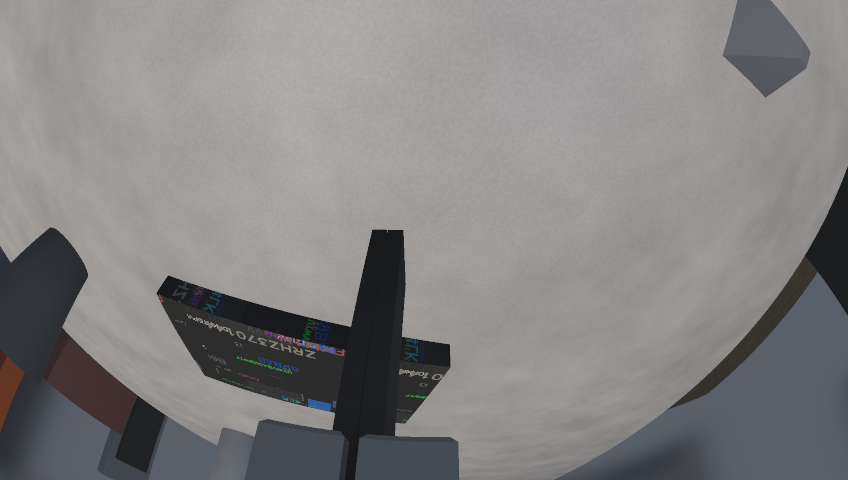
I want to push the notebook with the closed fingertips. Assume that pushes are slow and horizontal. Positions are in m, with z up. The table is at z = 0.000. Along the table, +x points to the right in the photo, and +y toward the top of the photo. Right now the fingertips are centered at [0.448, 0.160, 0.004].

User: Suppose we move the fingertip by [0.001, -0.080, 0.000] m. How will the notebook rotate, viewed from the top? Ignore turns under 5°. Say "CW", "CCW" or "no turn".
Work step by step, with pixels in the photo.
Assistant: The push goes from [390, 256] to [406, 379].
In the photo, it goes mostly down.
The center of mass is at [297, 369].
The push's line passes right of the center of mass.
Pushing down, right of the center of mass, turns it clockwise.
Answer: CW

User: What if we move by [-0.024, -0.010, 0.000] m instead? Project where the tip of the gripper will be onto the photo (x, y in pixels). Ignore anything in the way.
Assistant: [317, 277]
